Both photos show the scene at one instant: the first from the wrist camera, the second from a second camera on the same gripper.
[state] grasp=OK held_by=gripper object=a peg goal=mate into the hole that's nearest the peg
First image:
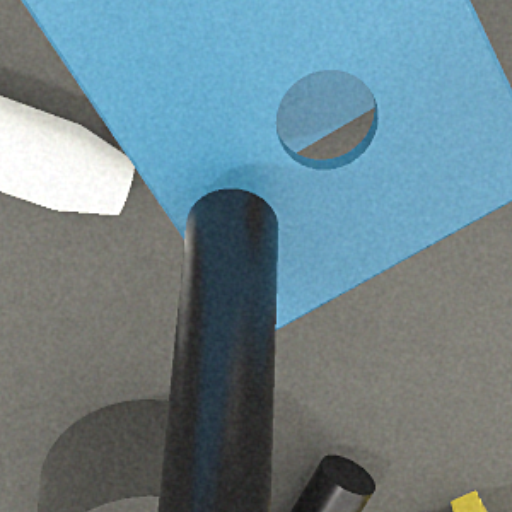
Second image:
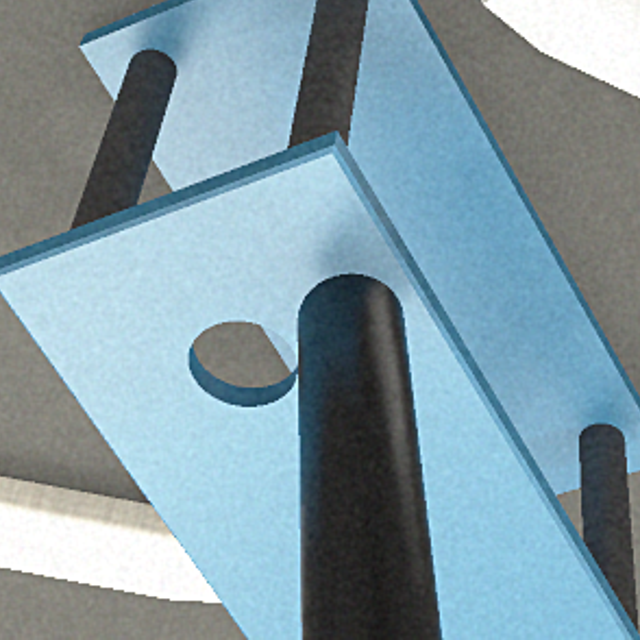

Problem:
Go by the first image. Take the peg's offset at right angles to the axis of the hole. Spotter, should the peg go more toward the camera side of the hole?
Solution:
Yes
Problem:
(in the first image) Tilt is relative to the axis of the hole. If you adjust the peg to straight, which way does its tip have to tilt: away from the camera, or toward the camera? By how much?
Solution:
Away from the camera, 8.5 degrees
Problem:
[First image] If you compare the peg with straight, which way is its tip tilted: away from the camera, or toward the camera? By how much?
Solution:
Toward the camera, 8.5 degrees
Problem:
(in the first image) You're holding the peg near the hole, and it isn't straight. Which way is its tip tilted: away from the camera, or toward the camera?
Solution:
toward
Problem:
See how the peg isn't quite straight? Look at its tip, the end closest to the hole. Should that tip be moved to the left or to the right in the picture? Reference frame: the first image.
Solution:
Left
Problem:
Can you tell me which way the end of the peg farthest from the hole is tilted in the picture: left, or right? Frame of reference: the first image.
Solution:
Left
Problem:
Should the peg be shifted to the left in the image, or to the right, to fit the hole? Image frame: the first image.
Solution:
It should be shifted to the right.
